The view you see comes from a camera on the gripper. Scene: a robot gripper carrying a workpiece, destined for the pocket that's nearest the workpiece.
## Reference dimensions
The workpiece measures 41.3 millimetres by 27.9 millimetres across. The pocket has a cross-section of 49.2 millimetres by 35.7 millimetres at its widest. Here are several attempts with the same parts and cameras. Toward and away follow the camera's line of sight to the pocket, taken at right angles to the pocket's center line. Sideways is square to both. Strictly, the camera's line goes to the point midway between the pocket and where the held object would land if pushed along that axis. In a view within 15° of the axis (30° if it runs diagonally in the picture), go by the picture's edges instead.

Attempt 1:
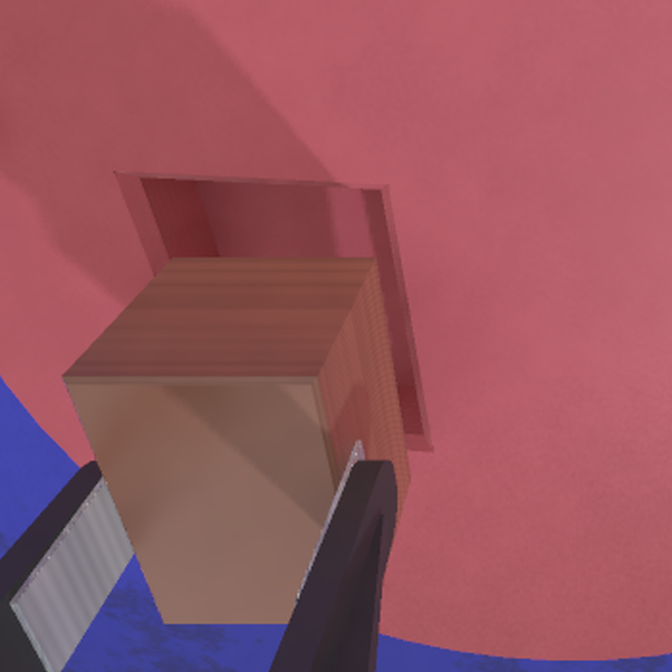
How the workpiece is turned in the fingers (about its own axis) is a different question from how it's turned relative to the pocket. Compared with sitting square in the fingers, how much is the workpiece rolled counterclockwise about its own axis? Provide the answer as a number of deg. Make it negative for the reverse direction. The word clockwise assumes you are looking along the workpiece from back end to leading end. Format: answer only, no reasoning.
0
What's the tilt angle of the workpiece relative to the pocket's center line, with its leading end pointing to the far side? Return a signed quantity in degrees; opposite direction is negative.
7
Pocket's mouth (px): (290, 326)

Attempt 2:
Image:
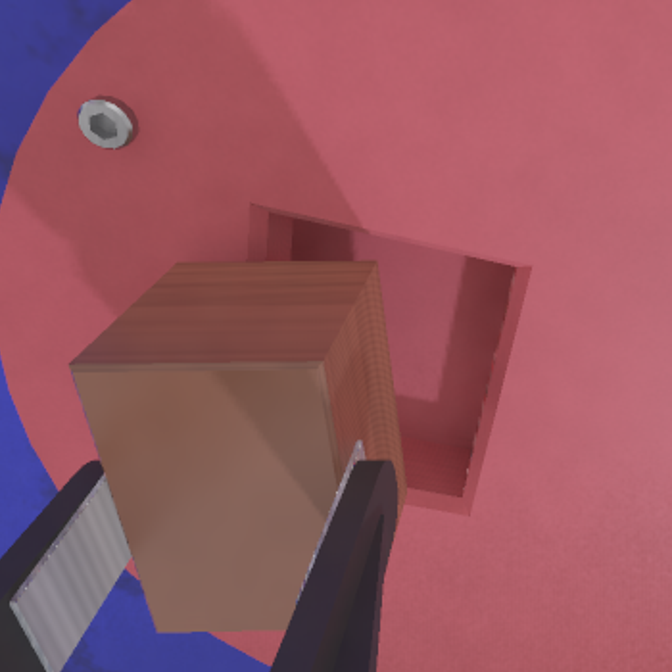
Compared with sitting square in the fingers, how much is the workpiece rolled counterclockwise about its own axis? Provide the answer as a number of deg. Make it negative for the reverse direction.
0
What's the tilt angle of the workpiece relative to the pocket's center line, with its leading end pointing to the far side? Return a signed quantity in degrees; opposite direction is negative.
6
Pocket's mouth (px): (373, 379)

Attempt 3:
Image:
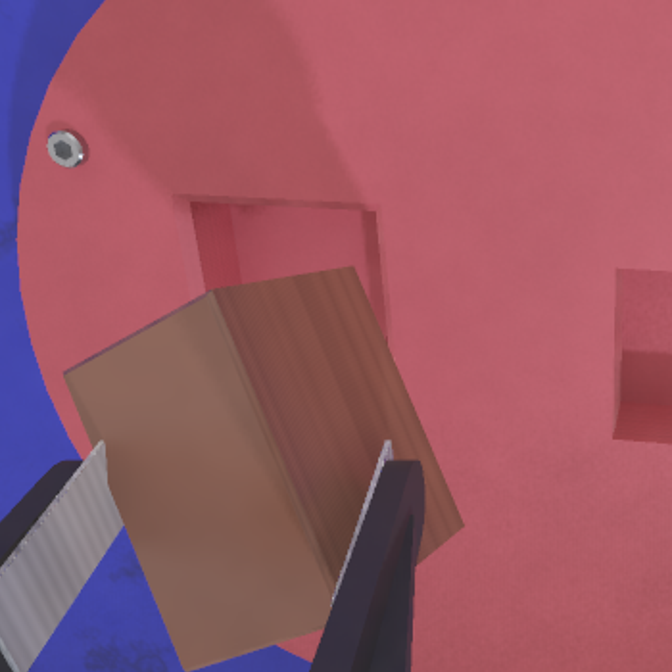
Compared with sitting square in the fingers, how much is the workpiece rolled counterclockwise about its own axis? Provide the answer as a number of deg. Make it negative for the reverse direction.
25
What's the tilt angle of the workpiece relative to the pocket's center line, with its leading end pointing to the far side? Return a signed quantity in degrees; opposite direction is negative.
1
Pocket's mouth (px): (293, 334)

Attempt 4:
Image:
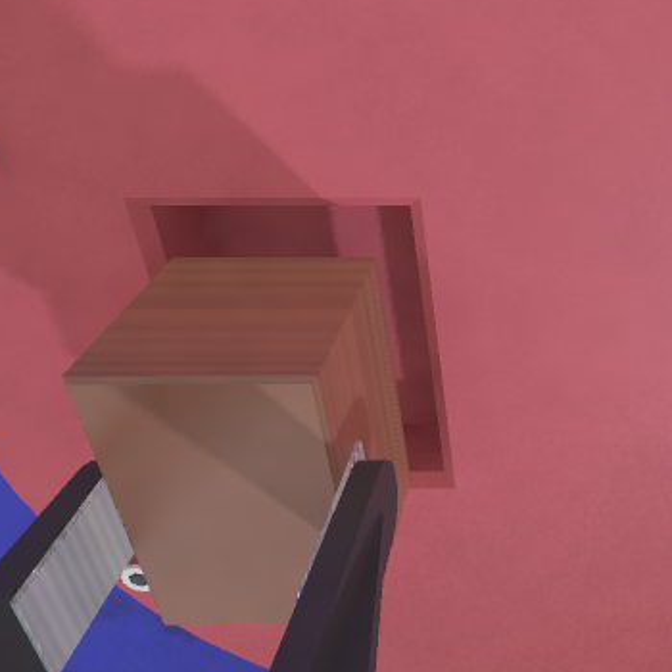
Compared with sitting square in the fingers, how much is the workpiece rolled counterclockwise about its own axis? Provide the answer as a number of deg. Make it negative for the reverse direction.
0
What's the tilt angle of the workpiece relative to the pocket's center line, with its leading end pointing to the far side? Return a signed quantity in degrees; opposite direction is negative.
0
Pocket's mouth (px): (307, 359)

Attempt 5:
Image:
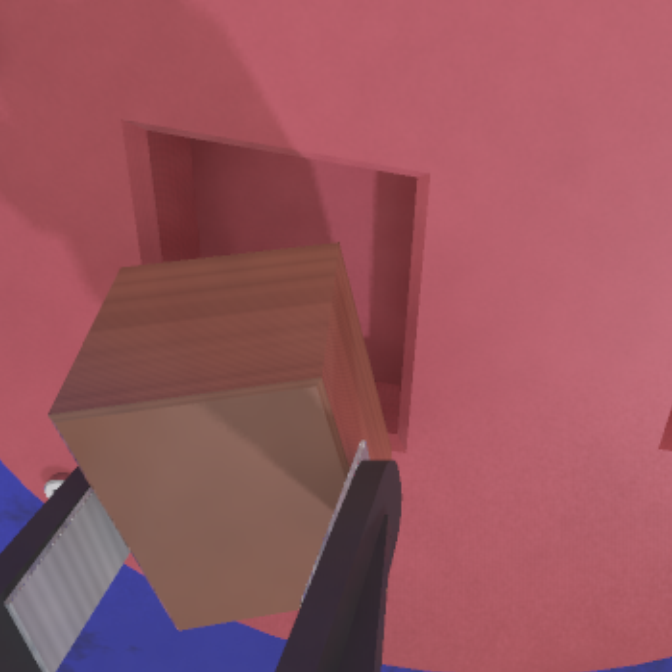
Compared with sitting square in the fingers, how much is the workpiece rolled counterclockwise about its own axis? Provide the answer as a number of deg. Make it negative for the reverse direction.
1
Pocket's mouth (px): (282, 308)
